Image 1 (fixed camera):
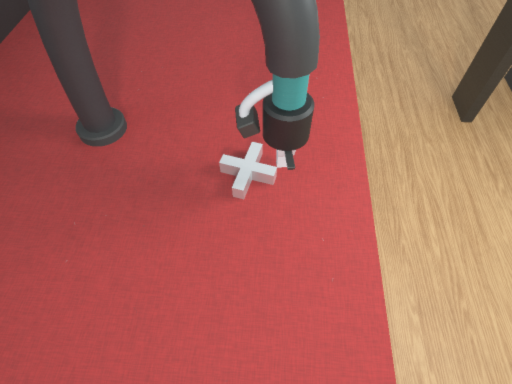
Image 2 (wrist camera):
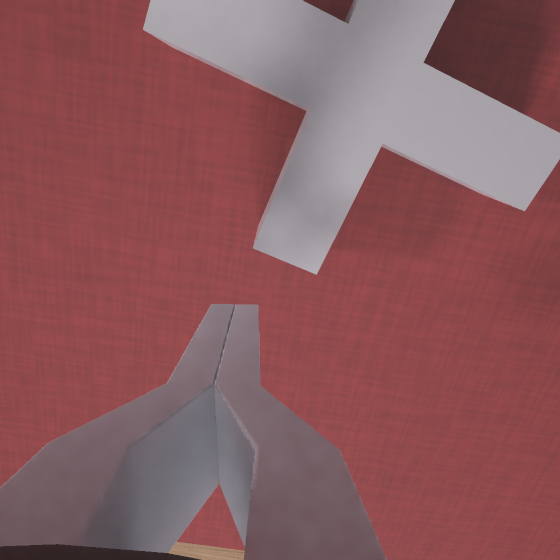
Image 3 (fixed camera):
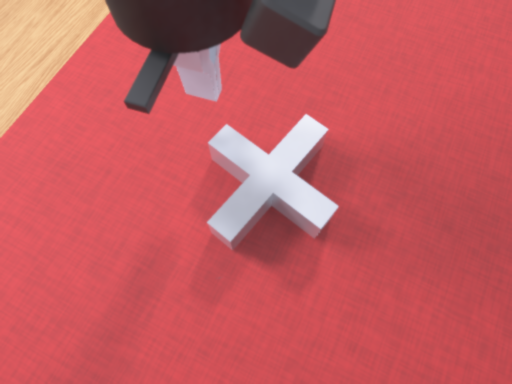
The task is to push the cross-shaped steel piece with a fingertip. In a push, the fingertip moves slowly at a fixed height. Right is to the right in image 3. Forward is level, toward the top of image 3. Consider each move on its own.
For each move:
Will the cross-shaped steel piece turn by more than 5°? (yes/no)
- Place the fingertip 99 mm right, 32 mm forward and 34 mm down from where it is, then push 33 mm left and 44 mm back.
no
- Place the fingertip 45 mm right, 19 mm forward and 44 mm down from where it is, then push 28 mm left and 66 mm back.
yes
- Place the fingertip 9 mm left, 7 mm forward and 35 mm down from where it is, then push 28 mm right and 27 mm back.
no
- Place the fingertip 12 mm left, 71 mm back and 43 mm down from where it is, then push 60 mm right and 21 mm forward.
yes
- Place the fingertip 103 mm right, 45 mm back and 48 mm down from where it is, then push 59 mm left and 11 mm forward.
yes
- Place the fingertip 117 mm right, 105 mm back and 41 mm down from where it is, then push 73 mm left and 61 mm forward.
no
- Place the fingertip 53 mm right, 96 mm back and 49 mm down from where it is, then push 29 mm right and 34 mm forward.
yes
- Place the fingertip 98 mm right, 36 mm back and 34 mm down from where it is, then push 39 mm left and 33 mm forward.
yes
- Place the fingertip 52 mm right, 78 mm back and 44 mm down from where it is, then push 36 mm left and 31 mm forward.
yes
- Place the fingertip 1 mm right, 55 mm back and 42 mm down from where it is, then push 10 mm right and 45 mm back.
yes
